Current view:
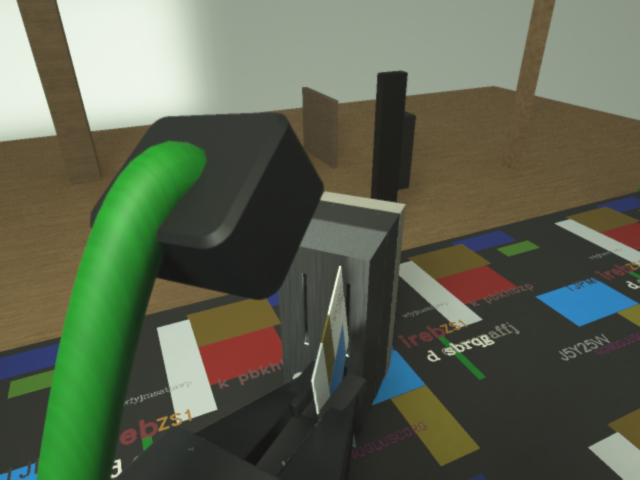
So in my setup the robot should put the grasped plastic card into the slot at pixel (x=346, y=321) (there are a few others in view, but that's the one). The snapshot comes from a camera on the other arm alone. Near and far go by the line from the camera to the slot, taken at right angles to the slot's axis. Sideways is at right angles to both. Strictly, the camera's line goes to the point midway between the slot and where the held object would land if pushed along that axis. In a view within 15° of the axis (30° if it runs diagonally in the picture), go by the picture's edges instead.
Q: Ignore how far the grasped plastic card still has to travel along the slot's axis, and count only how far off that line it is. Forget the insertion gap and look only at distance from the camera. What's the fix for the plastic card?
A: Move it away from the camera.
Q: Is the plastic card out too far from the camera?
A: No
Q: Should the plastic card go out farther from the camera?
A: Yes
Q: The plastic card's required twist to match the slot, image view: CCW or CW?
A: CW
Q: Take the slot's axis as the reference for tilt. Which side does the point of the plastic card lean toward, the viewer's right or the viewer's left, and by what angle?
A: The viewer's left, 13°
